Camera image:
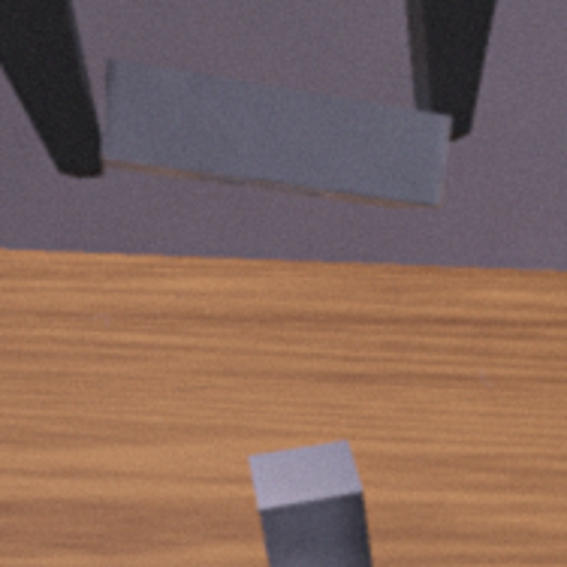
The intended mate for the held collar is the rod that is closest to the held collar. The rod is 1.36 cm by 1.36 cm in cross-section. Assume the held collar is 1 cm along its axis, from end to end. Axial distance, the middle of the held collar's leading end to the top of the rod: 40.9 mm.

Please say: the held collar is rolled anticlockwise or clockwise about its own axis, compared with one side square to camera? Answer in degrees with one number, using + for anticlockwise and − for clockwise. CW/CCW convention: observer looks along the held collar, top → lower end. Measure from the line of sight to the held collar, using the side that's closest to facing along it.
+5
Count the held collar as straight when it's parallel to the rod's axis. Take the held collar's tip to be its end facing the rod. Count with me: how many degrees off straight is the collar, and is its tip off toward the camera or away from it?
24 degrees, toward the camera.
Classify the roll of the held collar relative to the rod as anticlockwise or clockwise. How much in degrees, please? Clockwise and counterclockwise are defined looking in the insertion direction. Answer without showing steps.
0°
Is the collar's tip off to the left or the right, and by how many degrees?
The left, 14°
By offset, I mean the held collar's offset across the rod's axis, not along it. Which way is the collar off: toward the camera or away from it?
Away from the camera, 1.6 mm.
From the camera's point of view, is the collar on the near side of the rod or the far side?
The far side.
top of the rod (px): (304, 473)
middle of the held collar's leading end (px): (264, 186)
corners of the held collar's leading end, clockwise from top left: (99, 157), (445, 208), (391, 208), (102, 166)
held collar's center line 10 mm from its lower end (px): (272, 102)
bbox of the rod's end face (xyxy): [248, 440, 363, 509]
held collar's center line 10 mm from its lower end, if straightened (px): (252, 106)
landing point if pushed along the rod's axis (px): (308, 466)
